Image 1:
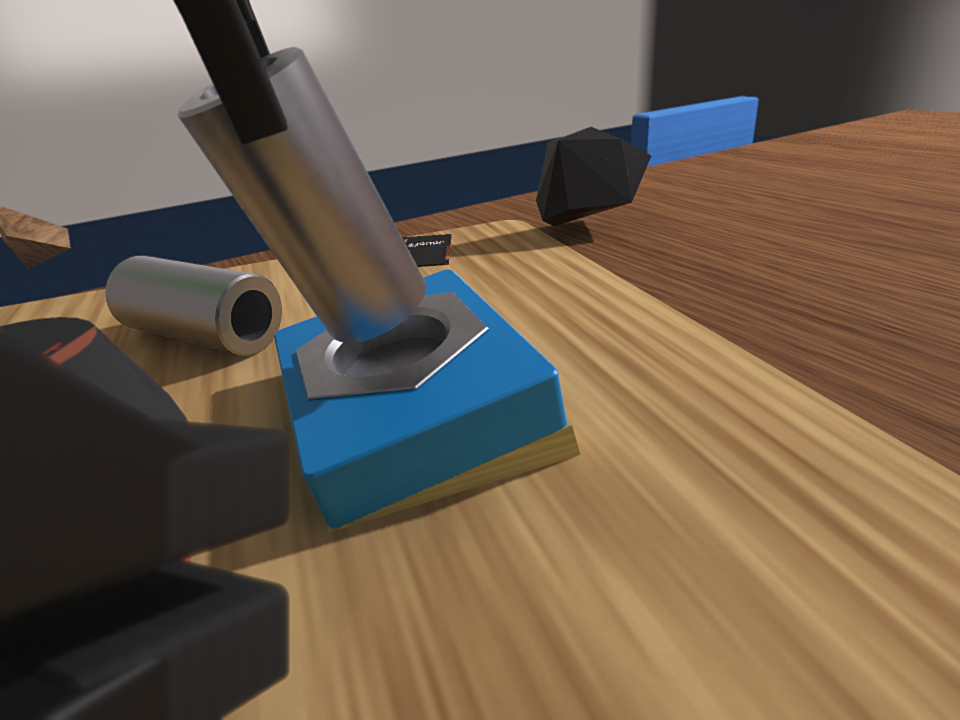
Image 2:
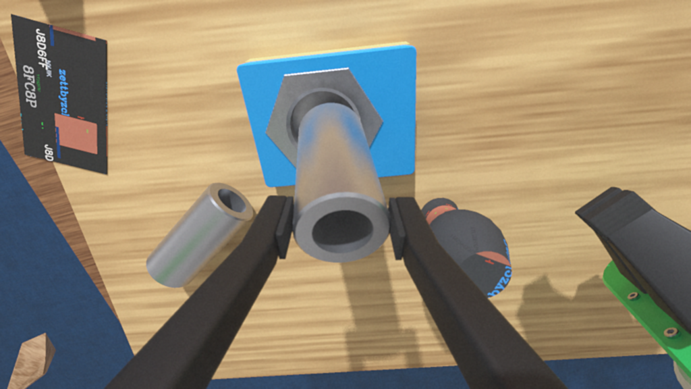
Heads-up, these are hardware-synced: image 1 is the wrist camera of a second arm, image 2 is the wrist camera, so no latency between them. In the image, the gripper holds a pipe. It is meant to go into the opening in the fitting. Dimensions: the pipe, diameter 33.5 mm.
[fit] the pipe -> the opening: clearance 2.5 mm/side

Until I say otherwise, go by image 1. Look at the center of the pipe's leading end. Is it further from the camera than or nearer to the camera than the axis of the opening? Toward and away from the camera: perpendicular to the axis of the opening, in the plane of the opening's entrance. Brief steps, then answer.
Image 1: tip at [376, 305], opening at [387, 339]
Image 2: tip at [331, 134], opening at [323, 127]
Let g be the gap along the axis, d the offset away from image 1's camera, and s the offset to the right in image 1
s ≈ 0.2 mm
In image 1 it looks 10.8 mm out along the axis: 0.89 g + 0.45 d = 10.8
In image 2 it looks 4.5 mm across the axis (right is positive): -0.97 d - 0.25 s = 4.5
Solving: g = 14.5 mm, d = -4.7 mm
Answer: Nearer
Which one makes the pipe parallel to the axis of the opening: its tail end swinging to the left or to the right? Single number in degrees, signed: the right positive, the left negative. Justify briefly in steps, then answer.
Tip at [376, 305]
50 mm back along its center line: [286, 158]
If it were straight, that would be at [319, 141]
The difference has a component of 36.3 px to the left
At about 3.86 px/mm, that's 36.3 / 3.86 = 9.4 mm
Its tail end leans asin(9.4 / 50) = 11° that way, so its tip points to the right
Answer: +11
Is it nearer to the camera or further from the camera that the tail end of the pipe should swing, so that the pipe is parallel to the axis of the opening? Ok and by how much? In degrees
Further, 5°
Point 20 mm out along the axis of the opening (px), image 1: [368, 284]
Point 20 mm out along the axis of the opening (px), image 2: [321, 137]
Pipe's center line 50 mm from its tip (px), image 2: [338, 193]
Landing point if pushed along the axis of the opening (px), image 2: [331, 126]
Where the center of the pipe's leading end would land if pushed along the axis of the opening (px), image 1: [390, 345]
